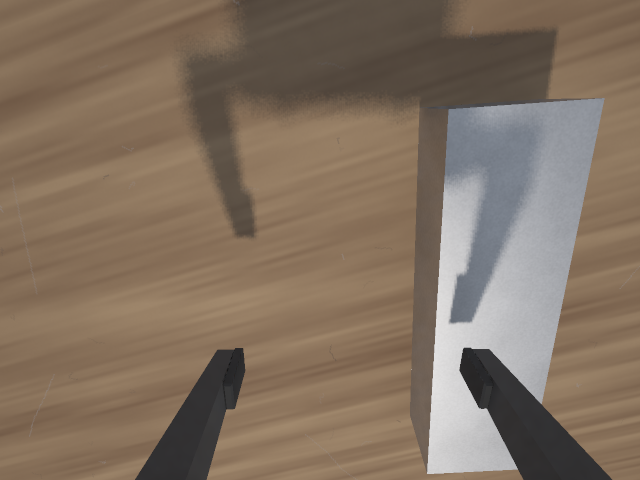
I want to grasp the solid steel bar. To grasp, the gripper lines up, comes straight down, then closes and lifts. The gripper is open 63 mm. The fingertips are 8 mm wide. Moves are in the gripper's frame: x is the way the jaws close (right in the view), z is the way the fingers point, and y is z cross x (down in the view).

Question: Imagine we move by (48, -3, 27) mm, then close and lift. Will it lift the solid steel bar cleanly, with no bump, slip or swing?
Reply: Yes.

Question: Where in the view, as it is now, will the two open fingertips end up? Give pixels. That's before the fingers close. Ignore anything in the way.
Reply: (391, 300) and (565, 299)

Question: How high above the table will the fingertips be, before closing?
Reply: 13 mm

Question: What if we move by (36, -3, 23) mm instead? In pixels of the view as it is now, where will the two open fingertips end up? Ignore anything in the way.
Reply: (359, 308) and (539, 308)

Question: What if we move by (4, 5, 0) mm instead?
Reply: (258, 373) and (469, 373)
